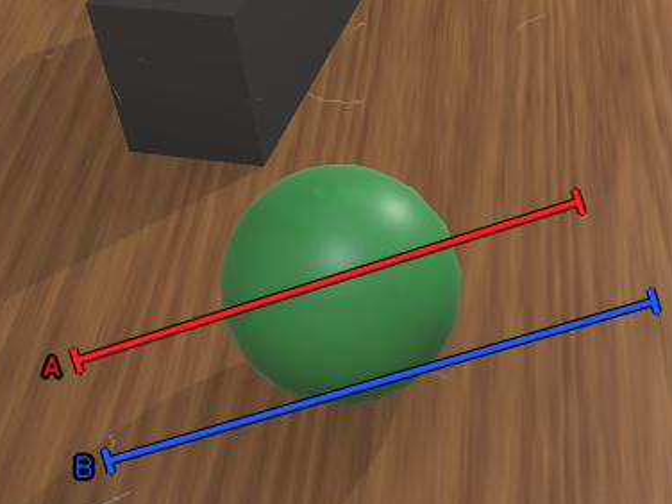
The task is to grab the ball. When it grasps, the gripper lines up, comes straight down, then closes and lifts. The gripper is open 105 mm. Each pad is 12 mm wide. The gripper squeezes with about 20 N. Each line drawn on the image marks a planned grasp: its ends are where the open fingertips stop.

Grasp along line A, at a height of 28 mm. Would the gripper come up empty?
No.
